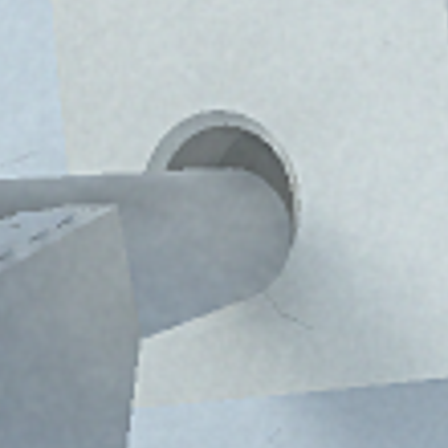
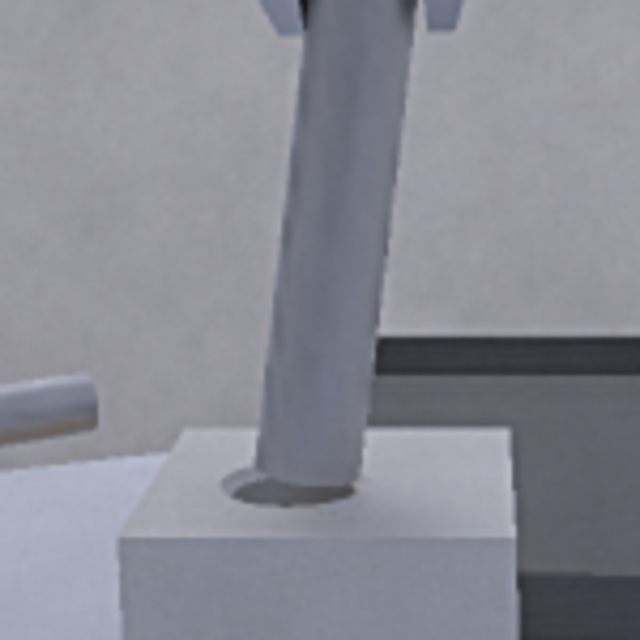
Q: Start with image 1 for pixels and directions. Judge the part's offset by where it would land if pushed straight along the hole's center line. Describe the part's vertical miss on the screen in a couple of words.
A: Too far down
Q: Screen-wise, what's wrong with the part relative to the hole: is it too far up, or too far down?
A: It's too far down on the screen.
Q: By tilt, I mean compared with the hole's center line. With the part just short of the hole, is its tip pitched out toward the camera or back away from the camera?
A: Back away from the camera
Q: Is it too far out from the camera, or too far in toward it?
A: Too far in toward the camera, 3 mm.
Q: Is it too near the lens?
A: Yes
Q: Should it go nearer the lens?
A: No
